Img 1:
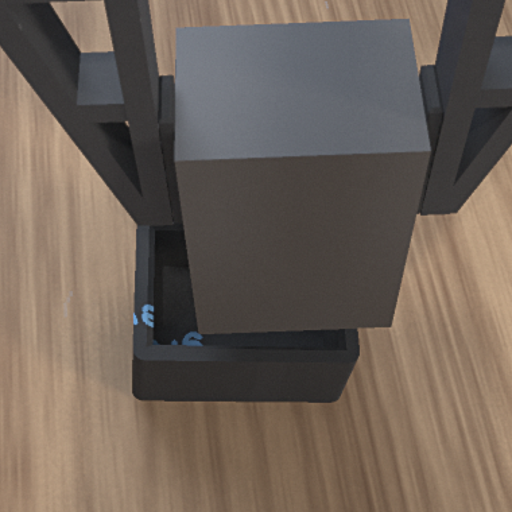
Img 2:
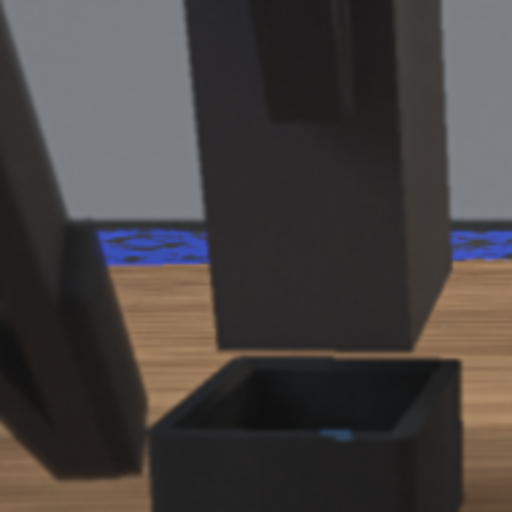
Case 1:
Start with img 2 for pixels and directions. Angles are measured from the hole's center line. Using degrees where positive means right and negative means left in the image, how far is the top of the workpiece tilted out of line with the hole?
-2°
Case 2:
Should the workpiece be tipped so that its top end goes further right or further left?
right
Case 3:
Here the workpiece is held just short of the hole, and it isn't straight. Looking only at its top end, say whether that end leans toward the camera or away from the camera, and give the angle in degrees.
Toward the camera, 7°
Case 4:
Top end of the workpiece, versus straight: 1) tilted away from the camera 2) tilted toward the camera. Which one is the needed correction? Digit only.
1
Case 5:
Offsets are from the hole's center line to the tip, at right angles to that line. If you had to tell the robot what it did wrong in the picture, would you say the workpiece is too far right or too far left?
I'd say it's too far right.
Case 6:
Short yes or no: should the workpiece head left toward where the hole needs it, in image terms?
Yes
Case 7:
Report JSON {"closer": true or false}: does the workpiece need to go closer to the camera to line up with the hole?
{"closer": true}
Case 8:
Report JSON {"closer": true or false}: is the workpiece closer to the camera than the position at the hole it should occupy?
{"closer": false}
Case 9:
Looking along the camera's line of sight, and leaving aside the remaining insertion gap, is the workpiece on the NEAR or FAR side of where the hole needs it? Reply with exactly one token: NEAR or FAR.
FAR
